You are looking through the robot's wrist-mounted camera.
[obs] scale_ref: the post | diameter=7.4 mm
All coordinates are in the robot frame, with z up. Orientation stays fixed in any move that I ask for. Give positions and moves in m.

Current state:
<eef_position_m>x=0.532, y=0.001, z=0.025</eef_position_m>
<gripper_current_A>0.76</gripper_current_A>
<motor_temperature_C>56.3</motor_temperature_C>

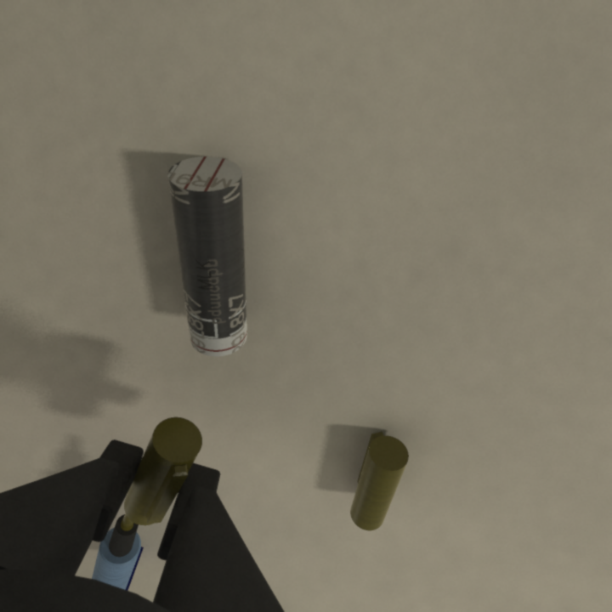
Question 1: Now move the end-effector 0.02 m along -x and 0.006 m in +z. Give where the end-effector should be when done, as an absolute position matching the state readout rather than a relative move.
x=0.512, y=0.001, z=0.031

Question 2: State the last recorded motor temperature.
56.3 C
